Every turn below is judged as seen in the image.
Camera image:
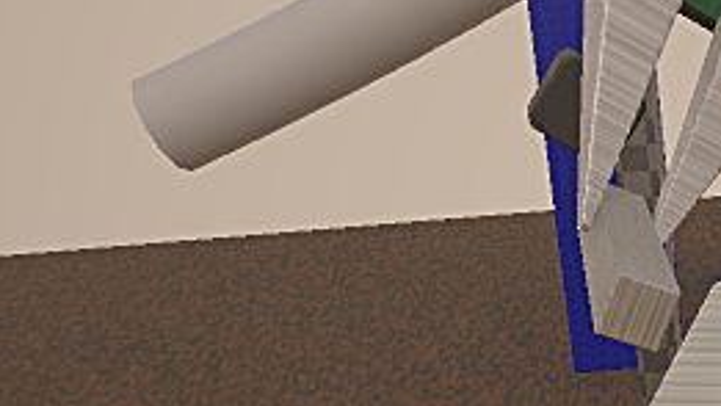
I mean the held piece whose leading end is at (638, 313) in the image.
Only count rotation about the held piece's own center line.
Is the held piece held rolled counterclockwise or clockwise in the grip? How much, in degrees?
9° counterclockwise
